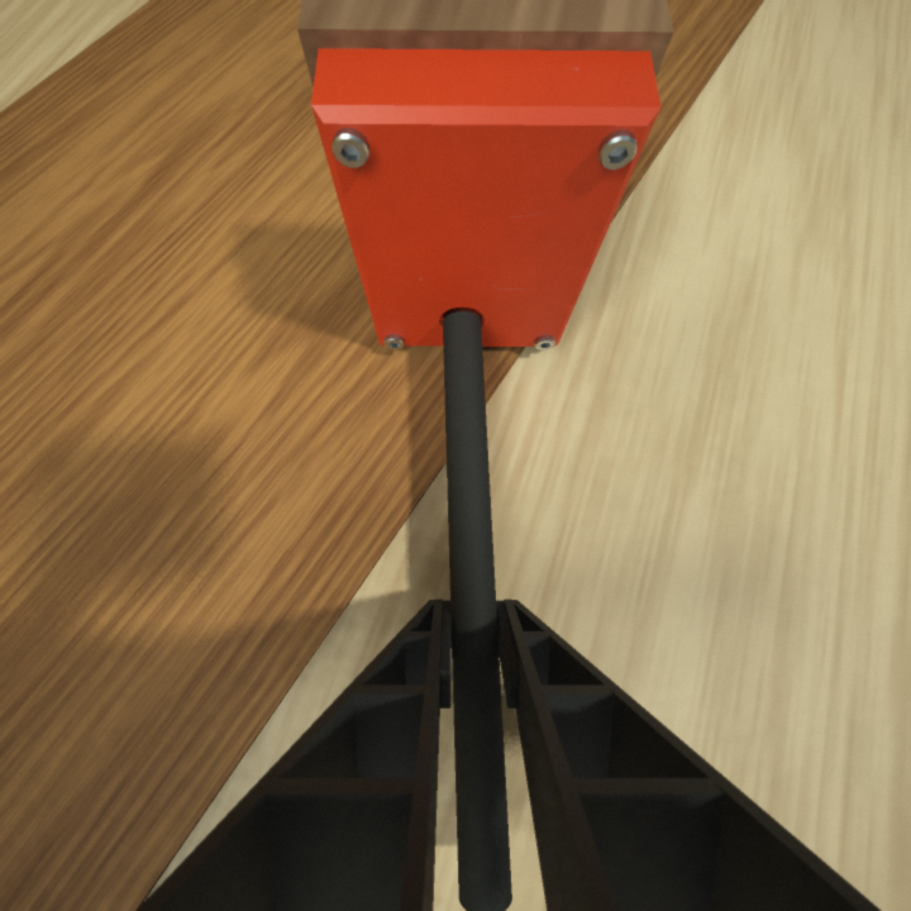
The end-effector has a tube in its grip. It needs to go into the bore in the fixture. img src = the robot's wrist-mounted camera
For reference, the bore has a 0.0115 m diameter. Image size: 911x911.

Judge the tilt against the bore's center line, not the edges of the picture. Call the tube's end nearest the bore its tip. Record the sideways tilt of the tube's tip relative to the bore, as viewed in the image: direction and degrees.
Left, 1.8°

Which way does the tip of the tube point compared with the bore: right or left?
Left

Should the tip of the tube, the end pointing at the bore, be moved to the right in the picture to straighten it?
Yes

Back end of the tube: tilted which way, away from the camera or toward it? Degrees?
Away from the camera, 2.0°

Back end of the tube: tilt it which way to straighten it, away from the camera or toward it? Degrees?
Toward the camera, 2.0°

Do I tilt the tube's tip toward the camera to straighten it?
No.
